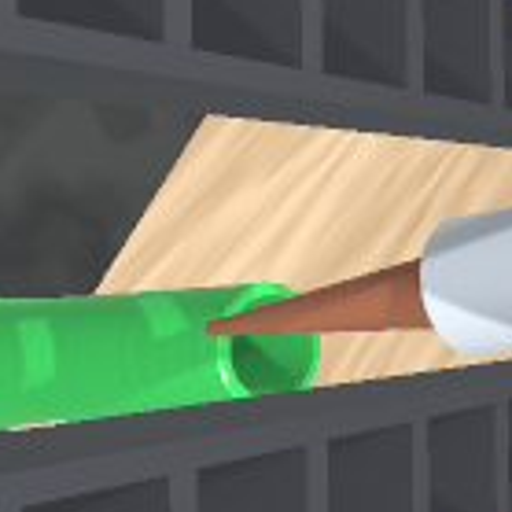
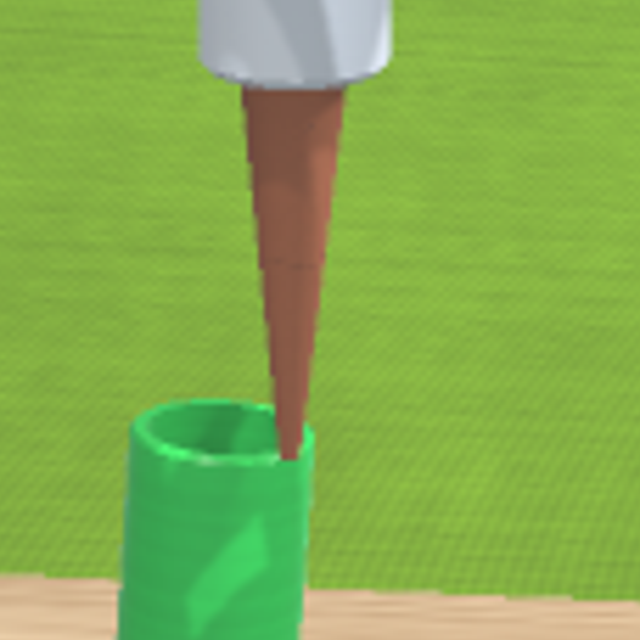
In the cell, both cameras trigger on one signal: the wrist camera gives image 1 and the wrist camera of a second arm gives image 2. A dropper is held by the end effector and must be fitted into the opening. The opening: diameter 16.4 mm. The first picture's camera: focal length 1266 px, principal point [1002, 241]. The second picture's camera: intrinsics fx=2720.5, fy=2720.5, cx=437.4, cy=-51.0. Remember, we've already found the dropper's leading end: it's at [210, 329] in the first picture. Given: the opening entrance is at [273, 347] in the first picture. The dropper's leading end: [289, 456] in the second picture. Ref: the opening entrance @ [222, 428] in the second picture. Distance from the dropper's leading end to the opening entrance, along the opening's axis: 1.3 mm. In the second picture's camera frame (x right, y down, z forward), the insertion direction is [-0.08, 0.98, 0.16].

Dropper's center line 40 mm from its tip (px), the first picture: [448, 289]
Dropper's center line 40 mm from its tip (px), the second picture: [293, 87]
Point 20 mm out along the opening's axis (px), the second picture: [234, 250]
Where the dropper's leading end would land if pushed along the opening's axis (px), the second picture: [289, 467]
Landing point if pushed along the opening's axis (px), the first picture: [203, 329]

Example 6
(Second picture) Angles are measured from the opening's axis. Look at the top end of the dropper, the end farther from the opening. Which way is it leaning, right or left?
Left

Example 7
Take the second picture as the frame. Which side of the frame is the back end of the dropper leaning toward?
Left

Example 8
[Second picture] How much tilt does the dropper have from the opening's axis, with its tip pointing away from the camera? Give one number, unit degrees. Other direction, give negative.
3

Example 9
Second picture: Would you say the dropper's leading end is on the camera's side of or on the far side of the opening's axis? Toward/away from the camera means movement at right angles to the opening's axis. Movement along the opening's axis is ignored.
Camera's side

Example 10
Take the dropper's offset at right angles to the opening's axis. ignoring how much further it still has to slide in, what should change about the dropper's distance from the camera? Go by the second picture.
make it farther

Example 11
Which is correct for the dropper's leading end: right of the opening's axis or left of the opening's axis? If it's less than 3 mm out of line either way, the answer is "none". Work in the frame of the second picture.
Right

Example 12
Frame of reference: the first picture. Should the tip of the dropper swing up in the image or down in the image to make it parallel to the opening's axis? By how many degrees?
Up, 5 degrees

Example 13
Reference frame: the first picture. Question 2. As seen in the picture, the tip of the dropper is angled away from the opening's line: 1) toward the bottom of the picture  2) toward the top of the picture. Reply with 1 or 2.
1

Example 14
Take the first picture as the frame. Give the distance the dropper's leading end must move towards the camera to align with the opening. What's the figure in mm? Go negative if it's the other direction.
-12.6

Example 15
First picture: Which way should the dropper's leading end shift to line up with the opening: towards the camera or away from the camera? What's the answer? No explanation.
Away
